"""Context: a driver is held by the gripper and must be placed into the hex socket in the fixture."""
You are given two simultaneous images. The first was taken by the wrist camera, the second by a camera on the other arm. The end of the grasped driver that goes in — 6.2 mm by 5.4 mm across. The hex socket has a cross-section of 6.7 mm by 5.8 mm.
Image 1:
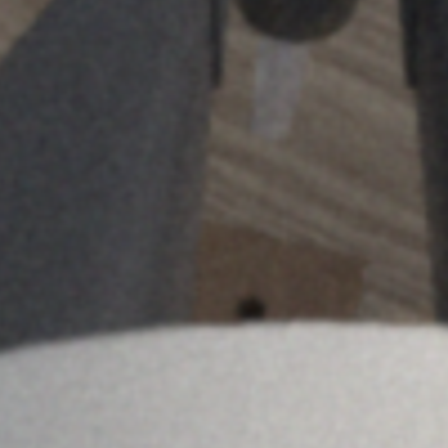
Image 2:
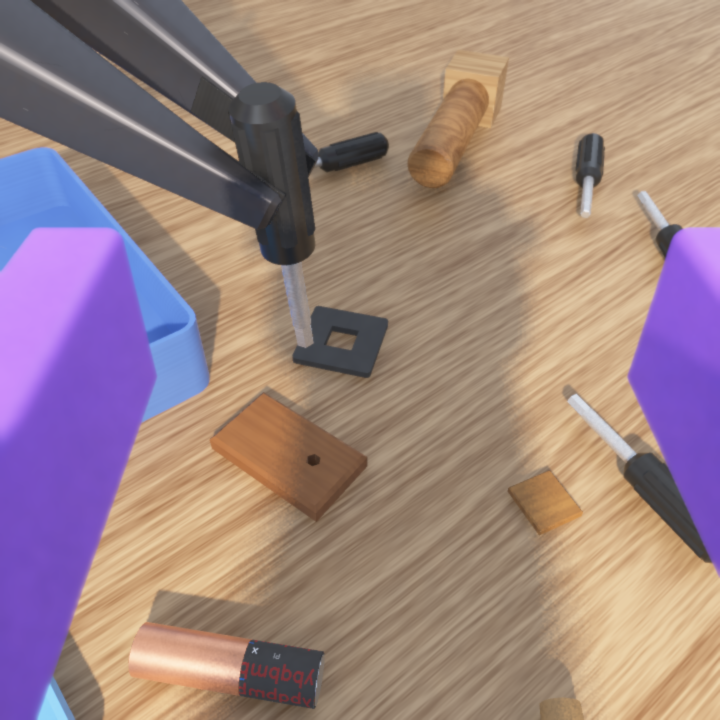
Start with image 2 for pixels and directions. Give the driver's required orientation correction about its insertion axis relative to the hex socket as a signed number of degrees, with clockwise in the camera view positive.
15°

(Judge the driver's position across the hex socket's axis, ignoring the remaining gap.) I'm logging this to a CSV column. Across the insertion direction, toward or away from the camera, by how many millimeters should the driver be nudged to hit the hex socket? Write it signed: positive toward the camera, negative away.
-6

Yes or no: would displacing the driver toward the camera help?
No

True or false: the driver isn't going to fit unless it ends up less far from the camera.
False

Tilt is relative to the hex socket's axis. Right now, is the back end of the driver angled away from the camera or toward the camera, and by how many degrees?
Toward the camera, 4 degrees

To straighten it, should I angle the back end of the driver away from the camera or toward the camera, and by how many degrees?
Away from the camera, 4 degrees

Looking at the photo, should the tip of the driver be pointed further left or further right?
It should be pointed further left.
